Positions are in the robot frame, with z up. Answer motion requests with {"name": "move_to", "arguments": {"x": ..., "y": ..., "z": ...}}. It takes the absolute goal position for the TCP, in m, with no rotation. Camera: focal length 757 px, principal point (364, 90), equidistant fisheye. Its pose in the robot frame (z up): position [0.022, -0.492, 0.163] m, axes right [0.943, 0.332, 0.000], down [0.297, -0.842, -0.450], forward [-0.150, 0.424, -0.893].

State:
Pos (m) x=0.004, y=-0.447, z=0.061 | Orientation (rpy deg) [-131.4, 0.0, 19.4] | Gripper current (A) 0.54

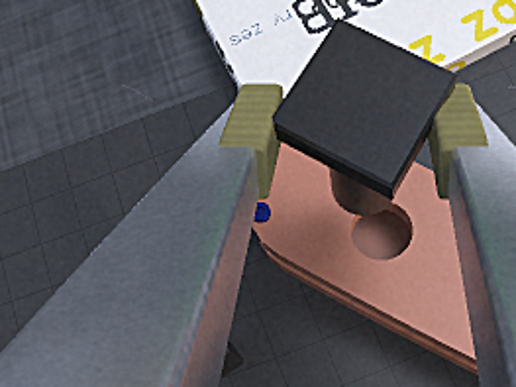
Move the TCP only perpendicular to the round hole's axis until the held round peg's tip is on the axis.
{"name": "move_to", "arguments": {"x": 0.008, "y": -0.448, "z": 0.061}}
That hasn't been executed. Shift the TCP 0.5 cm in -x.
{"name": "move_to", "arguments": {"x": -0.001, "y": -0.447, "z": 0.061}}
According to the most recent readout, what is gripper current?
0.54 A
